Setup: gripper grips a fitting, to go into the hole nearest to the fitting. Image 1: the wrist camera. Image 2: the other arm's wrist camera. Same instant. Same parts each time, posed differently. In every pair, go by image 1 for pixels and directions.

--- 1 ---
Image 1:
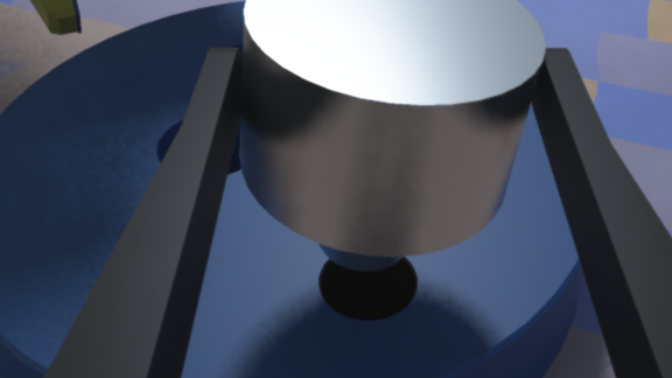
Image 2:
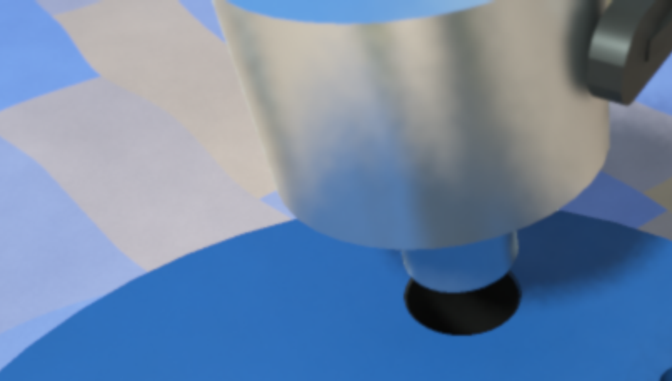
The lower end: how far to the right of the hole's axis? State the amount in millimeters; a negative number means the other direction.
-1.2
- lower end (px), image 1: (362, 237)
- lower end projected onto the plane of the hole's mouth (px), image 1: (362, 273)
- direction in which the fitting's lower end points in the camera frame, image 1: [-0.11, 0.83, 0.54]
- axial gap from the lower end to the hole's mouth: 10.5 mm

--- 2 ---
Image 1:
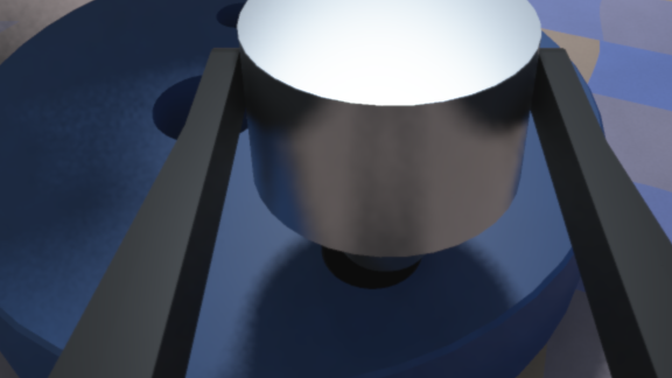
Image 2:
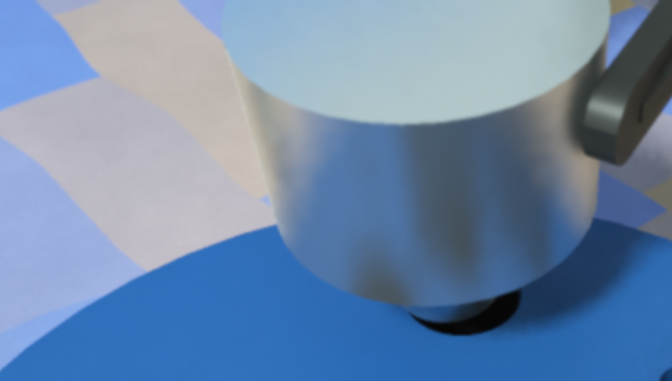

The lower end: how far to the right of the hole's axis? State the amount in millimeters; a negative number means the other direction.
2.5
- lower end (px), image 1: (384, 237)
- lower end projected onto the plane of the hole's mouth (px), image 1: (384, 244)
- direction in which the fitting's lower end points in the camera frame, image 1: [0.00, 0.84, 0.55]
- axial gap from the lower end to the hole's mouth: 2.0 mm

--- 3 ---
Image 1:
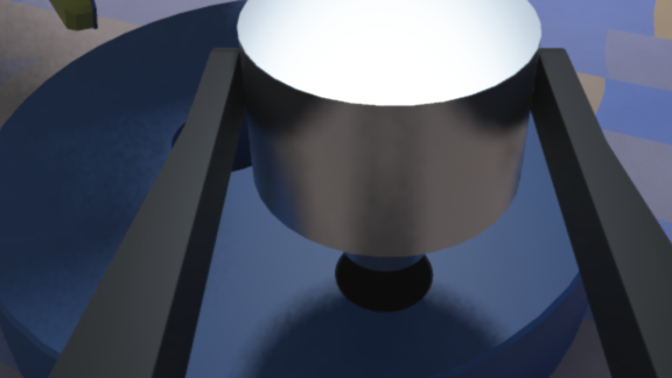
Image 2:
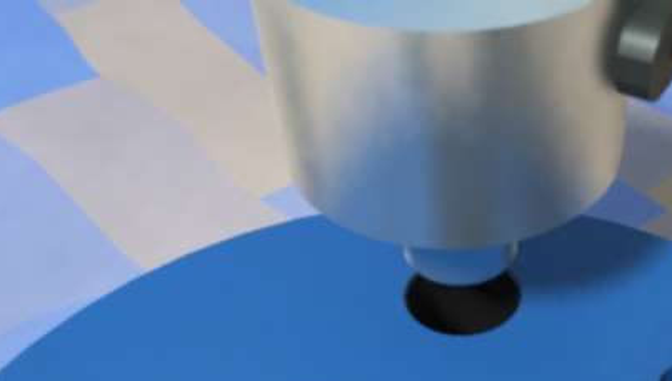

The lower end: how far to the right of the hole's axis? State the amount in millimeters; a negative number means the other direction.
0.0
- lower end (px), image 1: (384, 237)
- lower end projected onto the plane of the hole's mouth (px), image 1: (383, 272)
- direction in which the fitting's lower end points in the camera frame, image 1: [0.00, 0.84, 0.55]
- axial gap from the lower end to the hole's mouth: 10.3 mm

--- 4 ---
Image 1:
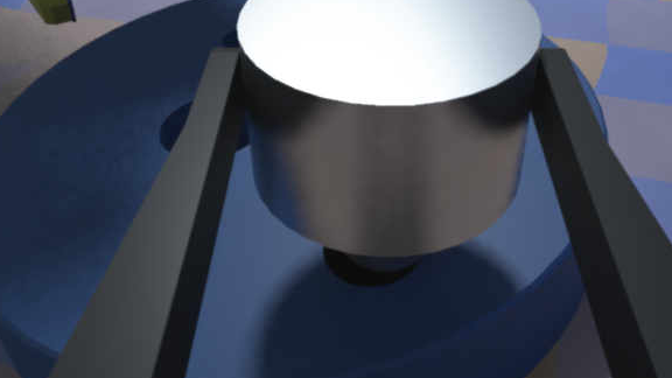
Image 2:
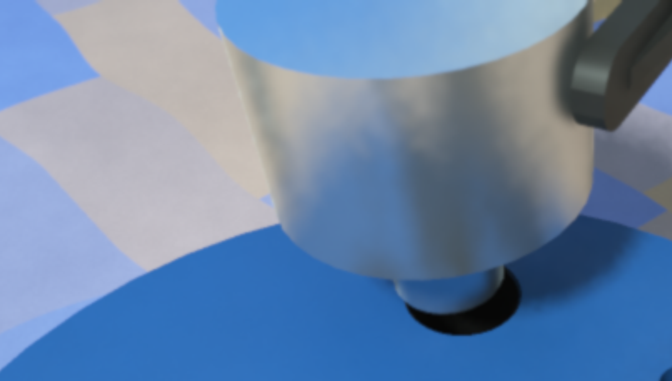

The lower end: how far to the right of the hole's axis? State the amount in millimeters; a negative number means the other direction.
2.6
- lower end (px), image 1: (384, 237)
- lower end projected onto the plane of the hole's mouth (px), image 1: (385, 246)
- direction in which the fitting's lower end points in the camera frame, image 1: [0.00, 0.84, 0.55]
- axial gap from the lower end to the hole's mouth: 2.6 mm
